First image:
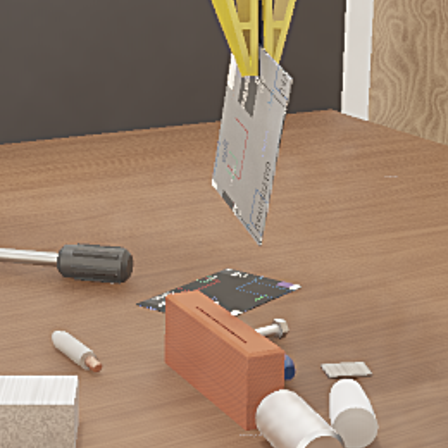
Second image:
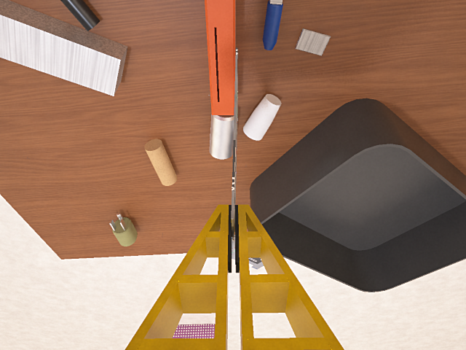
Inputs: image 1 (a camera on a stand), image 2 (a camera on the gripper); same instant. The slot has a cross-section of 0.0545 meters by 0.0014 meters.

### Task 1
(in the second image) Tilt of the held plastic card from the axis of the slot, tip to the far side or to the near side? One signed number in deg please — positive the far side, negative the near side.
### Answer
-19
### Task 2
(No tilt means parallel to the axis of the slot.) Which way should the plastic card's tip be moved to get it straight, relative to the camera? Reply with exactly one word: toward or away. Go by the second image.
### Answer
away
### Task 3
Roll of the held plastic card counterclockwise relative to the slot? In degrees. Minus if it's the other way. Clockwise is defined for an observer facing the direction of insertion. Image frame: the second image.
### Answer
0
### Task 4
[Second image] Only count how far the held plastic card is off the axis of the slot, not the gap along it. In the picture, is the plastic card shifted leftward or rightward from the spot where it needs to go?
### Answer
It's shifted rightward.
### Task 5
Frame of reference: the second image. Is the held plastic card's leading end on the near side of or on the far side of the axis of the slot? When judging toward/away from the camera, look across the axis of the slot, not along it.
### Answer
near side
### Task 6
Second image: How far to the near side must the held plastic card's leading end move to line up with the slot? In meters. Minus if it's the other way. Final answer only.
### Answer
-0.0148
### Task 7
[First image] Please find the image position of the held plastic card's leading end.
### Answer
(235, 214)
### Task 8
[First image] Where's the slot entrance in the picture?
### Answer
(220, 324)
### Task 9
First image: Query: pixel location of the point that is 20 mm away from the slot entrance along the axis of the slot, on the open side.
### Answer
(221, 283)
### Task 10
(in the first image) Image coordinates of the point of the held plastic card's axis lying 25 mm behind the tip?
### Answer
(243, 169)
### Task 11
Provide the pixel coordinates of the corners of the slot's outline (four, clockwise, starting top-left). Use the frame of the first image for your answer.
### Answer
(195, 307), (198, 306), (247, 342), (244, 342)
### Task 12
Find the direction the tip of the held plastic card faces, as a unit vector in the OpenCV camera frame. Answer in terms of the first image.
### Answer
[-0.15, 0.81, 0.57]
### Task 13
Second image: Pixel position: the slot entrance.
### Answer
(217, 68)
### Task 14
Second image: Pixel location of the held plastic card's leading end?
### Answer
(236, 85)
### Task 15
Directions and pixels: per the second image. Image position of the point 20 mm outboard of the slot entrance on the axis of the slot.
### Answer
(215, 82)
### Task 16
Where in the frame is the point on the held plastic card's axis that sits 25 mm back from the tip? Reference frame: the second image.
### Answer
(235, 123)
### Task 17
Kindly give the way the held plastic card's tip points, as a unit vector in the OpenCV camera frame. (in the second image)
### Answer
[0.02, -0.90, 0.44]
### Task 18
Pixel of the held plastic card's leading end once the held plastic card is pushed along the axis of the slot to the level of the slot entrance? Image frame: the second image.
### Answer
(236, 48)
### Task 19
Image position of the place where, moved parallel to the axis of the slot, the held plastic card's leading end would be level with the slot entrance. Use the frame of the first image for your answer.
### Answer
(233, 311)
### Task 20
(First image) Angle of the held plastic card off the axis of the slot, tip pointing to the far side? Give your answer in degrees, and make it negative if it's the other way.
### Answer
17
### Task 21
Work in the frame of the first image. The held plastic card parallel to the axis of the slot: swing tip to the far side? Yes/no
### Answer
no
